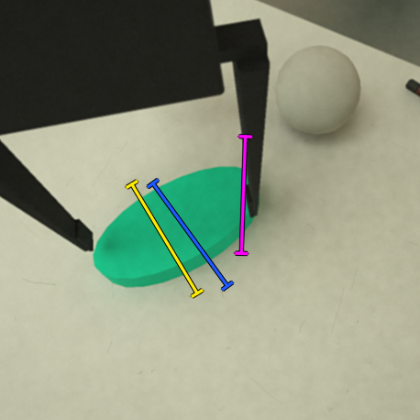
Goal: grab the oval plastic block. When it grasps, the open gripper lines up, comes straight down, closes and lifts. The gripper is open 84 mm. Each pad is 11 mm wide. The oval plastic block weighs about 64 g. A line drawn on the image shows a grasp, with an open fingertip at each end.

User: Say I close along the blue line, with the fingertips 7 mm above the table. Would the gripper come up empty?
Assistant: No
